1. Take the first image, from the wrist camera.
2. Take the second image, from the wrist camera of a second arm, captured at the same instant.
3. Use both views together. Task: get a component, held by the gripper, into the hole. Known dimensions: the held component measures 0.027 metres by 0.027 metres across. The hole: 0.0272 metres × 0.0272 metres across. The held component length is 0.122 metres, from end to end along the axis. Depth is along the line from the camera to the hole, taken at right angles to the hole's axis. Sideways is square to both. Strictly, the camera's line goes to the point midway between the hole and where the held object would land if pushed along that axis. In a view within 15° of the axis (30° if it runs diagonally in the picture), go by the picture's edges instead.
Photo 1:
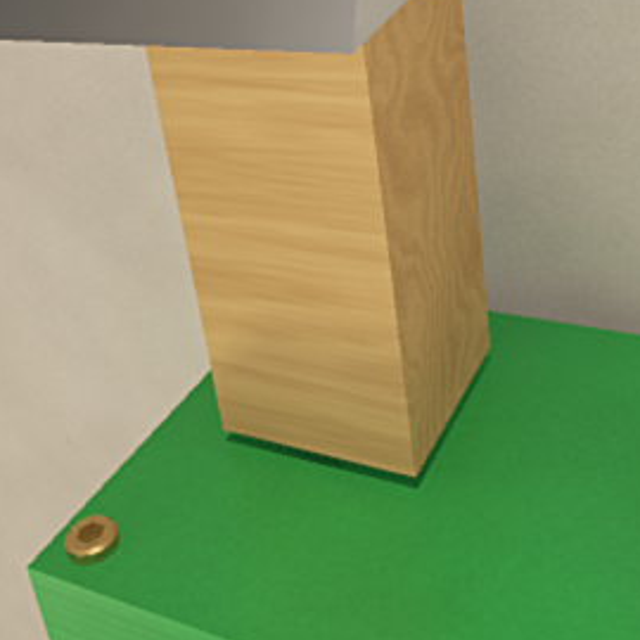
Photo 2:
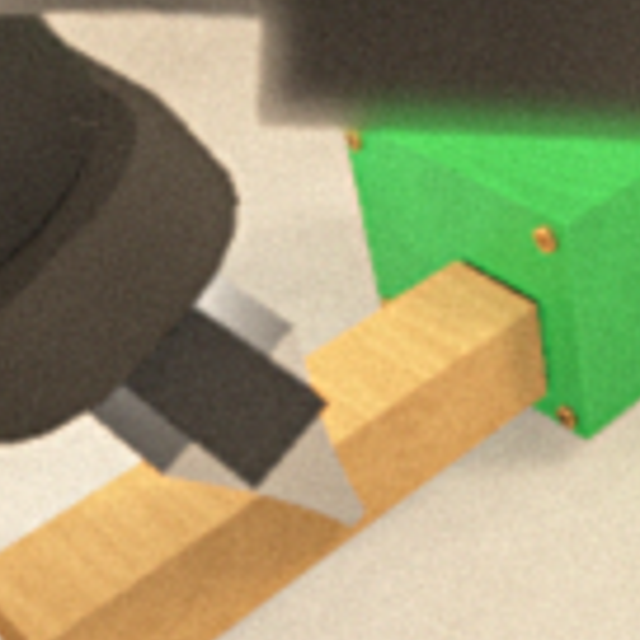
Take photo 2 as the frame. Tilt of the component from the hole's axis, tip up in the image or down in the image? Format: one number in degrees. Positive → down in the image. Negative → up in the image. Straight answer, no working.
0

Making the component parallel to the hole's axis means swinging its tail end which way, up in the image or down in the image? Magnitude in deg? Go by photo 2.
0°

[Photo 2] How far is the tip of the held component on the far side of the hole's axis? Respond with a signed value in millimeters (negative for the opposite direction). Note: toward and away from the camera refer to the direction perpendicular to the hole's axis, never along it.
-0.1

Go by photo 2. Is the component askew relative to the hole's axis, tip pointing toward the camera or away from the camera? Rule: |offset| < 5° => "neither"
neither
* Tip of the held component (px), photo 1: [361, 386]
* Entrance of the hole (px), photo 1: [363, 396]
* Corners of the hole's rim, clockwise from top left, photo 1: [320, 325], [492, 356], [417, 488], [225, 440]
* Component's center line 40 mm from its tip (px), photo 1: [322, 111]
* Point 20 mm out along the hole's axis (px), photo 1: [345, 268]
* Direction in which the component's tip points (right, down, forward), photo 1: [0.13, 0.92, 0.37]
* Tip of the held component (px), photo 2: [501, 327]
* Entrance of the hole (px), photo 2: [507, 323]
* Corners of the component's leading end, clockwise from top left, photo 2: [456, 260], [535, 305], [547, 393], [470, 346]
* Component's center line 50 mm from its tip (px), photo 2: [333, 443]
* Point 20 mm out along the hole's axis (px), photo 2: [443, 367]
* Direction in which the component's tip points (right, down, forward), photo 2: [0.67, -0.46, 0.58]
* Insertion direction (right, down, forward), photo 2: [0.67, -0.46, 0.58]
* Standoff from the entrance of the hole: 1.7 mm
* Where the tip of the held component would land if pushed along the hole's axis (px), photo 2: [507, 323]
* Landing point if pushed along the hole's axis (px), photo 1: [362, 397]
